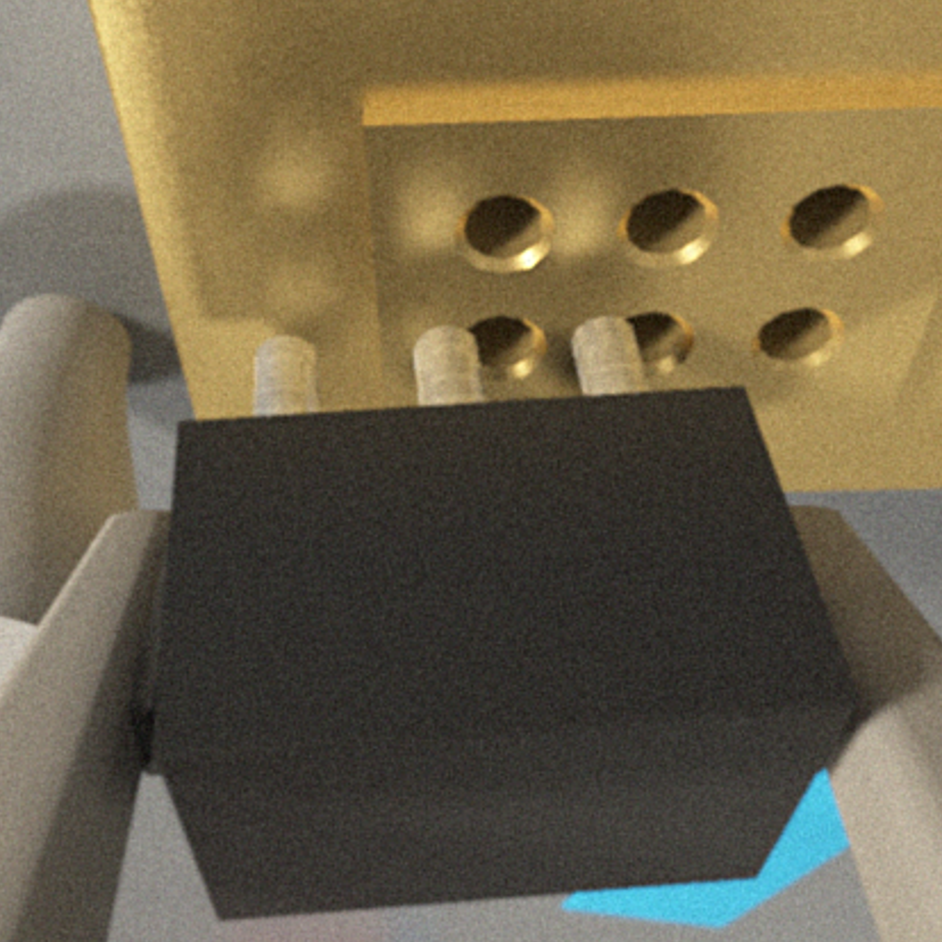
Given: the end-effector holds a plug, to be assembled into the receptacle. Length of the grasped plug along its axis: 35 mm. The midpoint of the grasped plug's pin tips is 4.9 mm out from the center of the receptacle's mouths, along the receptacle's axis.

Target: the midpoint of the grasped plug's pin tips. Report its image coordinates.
(444, 402)
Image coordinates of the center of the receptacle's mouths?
(657, 290)
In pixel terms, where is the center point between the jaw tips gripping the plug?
(471, 535)
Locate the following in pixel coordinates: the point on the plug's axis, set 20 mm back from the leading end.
(472, 618)
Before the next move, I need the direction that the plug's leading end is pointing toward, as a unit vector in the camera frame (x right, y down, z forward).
[-0.07, -0.74, 0.67]
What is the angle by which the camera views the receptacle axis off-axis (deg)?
44
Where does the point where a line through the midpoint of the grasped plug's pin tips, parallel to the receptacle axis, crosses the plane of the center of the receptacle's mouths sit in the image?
(443, 358)
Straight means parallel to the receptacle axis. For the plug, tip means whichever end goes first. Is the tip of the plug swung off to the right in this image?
No.
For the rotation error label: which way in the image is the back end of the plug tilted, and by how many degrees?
Right, 4°
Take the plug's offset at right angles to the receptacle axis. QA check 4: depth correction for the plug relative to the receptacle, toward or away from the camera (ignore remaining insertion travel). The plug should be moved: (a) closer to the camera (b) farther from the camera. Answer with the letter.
a
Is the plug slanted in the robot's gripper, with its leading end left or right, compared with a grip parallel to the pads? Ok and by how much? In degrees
4° left
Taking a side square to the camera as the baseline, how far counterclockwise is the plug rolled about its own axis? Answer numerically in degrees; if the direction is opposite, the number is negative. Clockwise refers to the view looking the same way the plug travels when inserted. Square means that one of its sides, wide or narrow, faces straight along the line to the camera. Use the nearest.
-6
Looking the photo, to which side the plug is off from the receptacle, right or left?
Left
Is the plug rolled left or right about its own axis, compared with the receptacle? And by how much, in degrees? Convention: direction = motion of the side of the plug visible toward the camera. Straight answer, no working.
1° right
